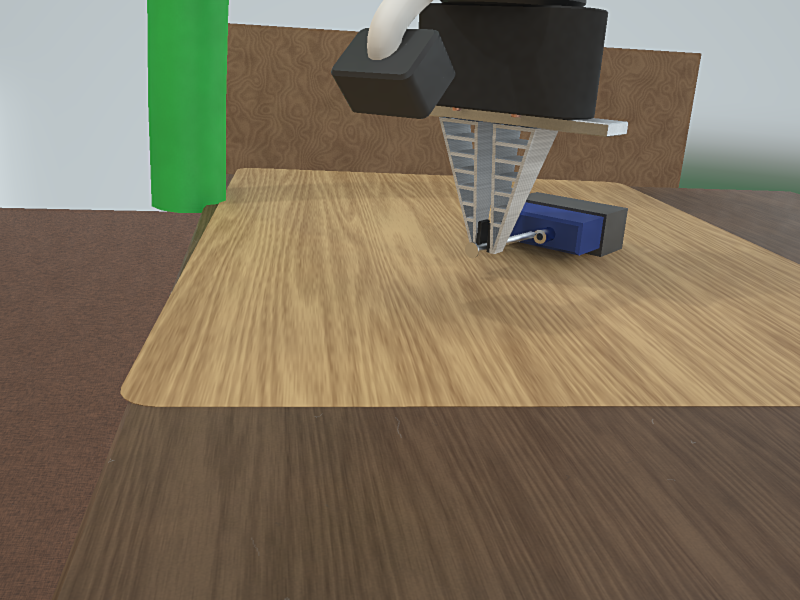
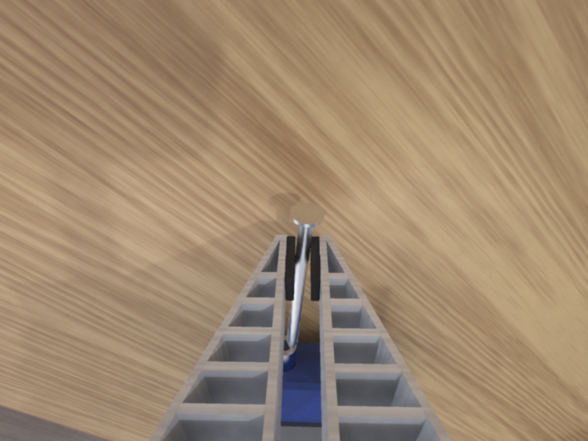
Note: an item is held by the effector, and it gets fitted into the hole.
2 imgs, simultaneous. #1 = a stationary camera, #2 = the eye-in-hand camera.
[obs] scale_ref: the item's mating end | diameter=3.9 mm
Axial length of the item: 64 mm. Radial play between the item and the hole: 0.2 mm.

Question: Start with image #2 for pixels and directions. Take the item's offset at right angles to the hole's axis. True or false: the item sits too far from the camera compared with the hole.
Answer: False
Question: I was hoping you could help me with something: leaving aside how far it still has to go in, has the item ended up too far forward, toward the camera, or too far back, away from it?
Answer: forward
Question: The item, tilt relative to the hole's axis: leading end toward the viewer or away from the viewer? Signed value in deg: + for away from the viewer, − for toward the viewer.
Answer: 0
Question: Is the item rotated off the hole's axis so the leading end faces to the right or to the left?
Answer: left
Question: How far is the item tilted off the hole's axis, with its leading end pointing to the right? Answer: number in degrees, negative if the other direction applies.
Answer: -3
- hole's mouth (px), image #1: [539, 236]
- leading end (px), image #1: [536, 233]
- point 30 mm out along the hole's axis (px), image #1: [513, 244]
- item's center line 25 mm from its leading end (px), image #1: [512, 239]
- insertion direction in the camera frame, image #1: [0.62, -0.21, 0.75]
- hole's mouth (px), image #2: [285, 345]
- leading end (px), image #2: [291, 349]
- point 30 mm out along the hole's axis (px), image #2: [285, 292]
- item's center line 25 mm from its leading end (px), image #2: [296, 306]
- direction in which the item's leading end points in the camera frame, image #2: [-0.07, 0.74, 0.66]
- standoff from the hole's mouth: 0 mm
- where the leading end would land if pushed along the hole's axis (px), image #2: [291, 349]
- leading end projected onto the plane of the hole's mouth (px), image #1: [536, 233]
